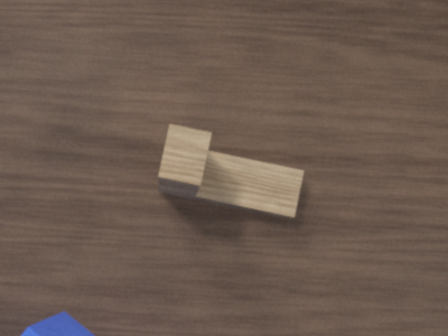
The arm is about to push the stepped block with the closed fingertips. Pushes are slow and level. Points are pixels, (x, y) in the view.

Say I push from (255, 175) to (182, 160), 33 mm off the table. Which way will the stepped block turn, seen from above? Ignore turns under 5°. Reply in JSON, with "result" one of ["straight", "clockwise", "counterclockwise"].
{"result": "straight"}
